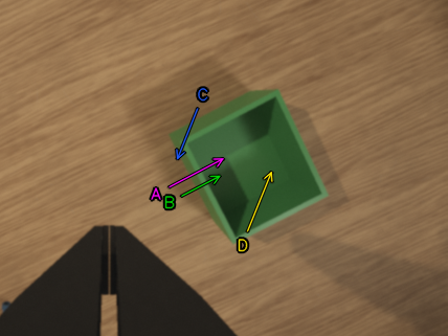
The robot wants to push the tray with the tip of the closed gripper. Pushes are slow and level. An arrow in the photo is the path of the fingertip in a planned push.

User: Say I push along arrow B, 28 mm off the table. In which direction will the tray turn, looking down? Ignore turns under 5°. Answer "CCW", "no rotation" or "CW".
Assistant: no rotation
